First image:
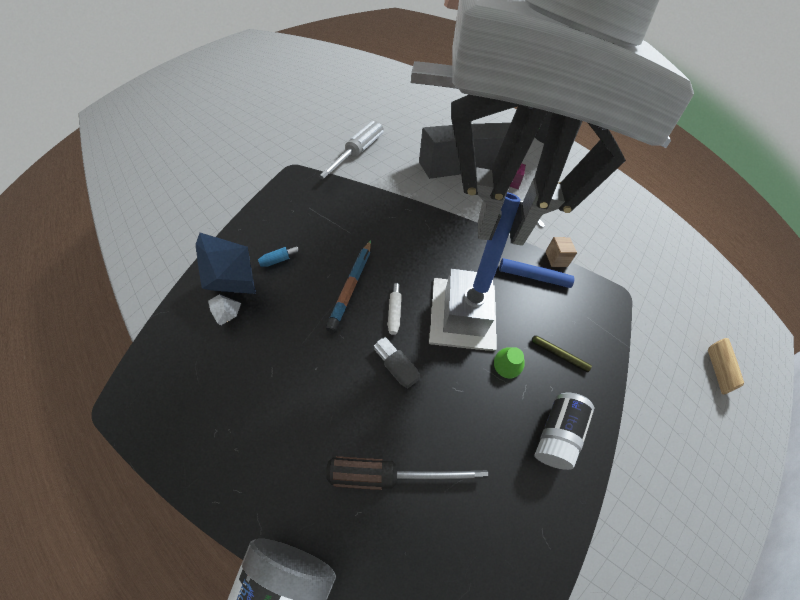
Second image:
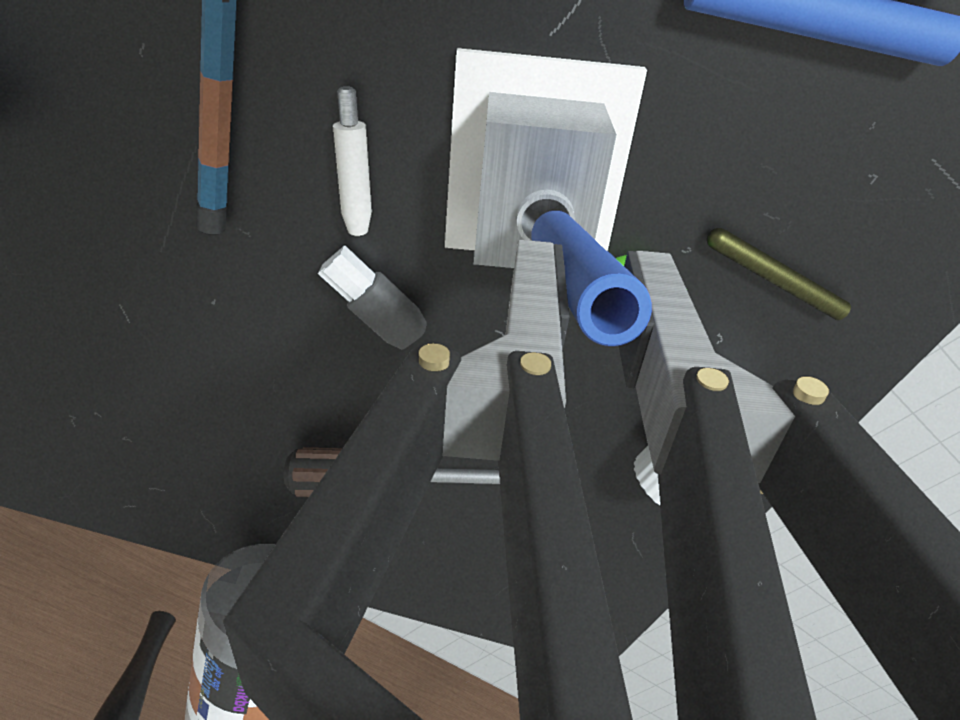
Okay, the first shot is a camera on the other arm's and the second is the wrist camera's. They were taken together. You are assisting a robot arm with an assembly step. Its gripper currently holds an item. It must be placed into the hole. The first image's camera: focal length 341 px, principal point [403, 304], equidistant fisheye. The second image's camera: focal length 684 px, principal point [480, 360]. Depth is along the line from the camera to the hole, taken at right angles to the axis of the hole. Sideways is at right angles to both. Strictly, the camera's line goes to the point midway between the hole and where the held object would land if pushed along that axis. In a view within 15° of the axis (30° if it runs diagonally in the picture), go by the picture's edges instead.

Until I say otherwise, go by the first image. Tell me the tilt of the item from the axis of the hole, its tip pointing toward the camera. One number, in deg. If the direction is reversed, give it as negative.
+16
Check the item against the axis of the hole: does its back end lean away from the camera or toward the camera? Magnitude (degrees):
Away, 16°
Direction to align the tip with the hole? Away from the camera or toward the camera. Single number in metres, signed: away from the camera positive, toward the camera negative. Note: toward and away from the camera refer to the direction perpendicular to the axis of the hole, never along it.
-0.0017
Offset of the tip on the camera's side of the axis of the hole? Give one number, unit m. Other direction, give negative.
-0.0017
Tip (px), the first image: [480, 287]
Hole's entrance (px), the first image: [475, 295]
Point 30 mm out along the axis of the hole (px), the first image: [485, 272]
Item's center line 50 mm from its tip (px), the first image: [500, 229]
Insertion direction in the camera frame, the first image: [-0.05, 0.51, 0.86]
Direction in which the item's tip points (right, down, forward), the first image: [-0.12, 0.72, 0.68]
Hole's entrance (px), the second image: [545, 221]
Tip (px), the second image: [554, 234]
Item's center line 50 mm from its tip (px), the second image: [588, 277]
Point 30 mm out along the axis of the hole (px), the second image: [551, 273]
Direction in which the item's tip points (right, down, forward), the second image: [-0.03, -0.34, 0.94]
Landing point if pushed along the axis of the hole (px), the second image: [552, 218]
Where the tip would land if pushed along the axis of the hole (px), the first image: [477, 294]
